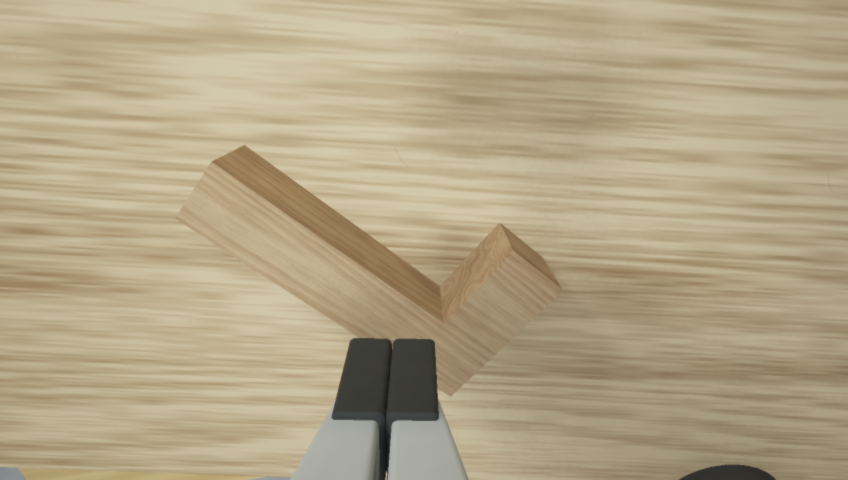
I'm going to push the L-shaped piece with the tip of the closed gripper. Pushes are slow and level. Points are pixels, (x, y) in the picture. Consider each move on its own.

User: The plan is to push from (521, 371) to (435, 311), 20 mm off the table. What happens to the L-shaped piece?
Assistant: It slides along with almost no turn.

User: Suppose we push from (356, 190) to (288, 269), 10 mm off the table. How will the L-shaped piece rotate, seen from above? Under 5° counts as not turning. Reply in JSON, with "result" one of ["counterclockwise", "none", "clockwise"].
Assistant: {"result": "counterclockwise"}

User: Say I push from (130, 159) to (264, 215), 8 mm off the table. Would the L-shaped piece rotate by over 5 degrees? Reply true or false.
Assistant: false

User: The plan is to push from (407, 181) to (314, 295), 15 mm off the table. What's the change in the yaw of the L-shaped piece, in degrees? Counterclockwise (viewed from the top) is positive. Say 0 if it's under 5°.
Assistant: 33

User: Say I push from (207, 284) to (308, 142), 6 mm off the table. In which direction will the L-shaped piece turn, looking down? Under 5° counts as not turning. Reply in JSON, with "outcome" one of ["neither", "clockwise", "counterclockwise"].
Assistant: {"outcome": "clockwise"}

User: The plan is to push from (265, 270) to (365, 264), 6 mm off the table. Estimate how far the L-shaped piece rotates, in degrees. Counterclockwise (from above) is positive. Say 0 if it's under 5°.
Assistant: -14

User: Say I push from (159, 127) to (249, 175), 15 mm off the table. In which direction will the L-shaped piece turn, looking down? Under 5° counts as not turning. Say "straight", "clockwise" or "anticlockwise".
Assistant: straight

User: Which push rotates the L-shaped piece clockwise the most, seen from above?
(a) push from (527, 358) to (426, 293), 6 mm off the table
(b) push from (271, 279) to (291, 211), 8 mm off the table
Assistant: (b)

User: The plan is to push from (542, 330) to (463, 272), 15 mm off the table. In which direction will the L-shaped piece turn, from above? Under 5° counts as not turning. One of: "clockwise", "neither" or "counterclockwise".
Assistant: counterclockwise

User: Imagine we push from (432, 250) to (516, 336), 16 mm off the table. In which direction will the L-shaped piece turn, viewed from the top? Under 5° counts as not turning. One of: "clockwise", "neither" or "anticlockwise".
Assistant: clockwise

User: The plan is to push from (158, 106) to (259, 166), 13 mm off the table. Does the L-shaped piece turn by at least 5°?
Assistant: No

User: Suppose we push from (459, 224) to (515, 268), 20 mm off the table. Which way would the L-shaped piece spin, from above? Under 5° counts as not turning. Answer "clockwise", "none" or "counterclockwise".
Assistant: clockwise

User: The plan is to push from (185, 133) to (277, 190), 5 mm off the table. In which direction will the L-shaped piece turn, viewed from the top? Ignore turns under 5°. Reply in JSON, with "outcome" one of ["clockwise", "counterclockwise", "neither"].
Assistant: {"outcome": "neither"}
